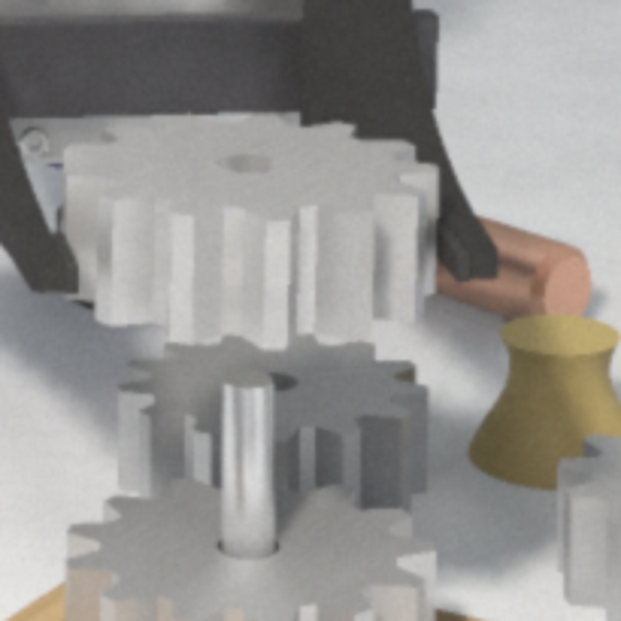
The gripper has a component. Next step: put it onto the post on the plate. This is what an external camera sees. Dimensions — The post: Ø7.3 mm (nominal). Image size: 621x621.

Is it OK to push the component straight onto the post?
Yes. It's lined up and straight, so slide it straight on.
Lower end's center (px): (245, 285)
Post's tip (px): (247, 379)
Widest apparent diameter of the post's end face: 50 px
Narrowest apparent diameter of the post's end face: 18 px
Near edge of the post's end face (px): (247, 388)
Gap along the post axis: 13.8 mm
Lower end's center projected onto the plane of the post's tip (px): (246, 378)
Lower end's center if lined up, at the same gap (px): (247, 286)
